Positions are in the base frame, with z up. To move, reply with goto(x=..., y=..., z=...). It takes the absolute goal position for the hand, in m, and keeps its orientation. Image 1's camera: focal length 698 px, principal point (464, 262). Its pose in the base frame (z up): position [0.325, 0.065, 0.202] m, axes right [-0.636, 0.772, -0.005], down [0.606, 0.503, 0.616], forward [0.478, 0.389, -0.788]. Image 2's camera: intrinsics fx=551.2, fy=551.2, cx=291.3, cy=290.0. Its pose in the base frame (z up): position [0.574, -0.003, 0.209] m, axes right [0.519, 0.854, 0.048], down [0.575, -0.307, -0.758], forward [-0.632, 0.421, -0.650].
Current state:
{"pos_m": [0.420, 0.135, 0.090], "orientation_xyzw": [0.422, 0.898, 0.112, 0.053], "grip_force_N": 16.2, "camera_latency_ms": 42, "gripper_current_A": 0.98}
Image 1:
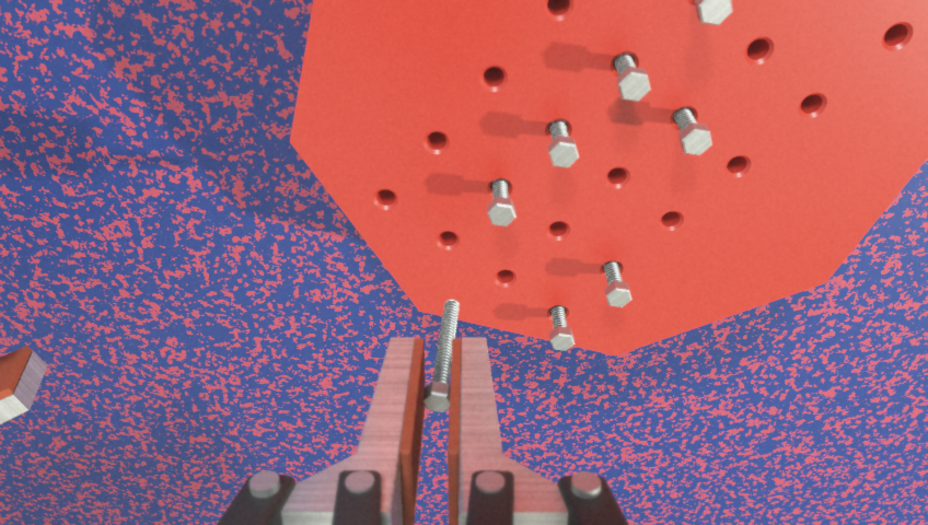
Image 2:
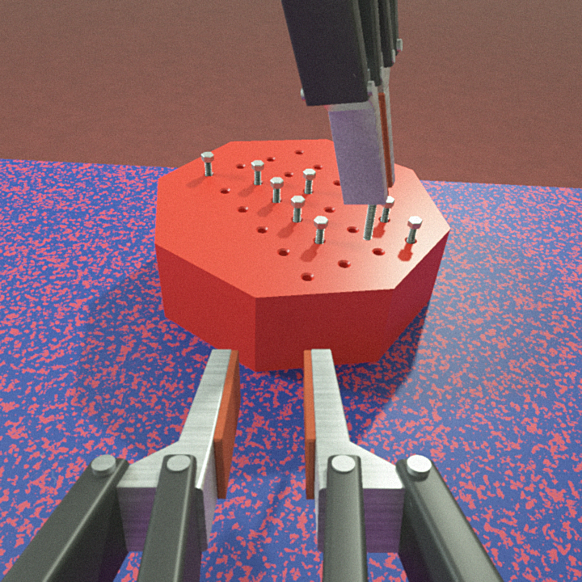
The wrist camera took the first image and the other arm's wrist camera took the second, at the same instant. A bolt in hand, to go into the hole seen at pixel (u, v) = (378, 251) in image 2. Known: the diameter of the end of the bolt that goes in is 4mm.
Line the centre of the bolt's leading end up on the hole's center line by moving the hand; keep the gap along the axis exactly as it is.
goto(x=0.414, y=0.149, z=0.090)
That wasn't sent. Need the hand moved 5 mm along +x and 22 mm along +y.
goto(x=0.425, y=0.157, z=0.090)
